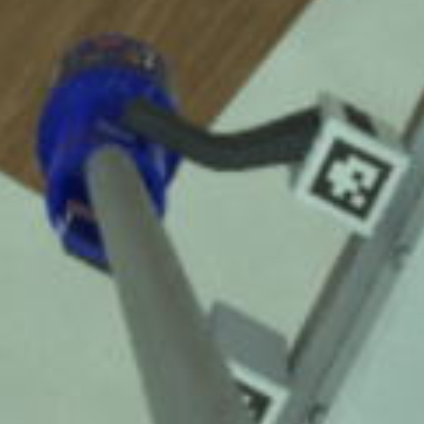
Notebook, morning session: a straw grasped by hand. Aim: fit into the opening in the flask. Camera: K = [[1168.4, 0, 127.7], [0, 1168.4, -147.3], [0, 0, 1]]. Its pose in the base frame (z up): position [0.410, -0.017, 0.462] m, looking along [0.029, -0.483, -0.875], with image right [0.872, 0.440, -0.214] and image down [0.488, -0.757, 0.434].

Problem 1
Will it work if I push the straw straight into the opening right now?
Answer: No. Tilt the straw's tail end 6 degrees to the left and 6 degrees further from the camera, pivoting on its leading end. Move the straw 6.3 mm further from the camera. Then guide it straight in.

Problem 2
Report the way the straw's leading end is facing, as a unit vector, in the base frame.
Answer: [-0.04, -0.55, -0.83]

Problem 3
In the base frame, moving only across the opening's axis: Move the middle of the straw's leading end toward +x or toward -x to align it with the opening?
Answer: +x

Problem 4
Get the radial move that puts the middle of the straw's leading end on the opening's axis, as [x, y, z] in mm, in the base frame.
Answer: [2.5, -5.2, 2.5]

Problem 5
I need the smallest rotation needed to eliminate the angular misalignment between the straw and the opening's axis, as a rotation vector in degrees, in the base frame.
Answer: [8, -2, 1]

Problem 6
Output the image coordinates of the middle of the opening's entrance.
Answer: (106, 200)

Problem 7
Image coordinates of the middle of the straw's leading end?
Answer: (109, 169)

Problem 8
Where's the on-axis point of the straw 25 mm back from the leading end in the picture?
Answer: (122, 204)

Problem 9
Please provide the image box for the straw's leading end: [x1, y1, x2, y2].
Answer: [84, 144, 134, 195]

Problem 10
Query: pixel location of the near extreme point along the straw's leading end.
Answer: (110, 144)

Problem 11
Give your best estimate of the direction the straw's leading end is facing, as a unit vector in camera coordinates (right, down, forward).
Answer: [-0.10, 0.04, 0.99]

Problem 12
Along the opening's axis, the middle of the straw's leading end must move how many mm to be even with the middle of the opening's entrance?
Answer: 0.8 mm

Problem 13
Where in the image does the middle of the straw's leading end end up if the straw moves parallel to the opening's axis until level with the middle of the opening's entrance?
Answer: (109, 168)
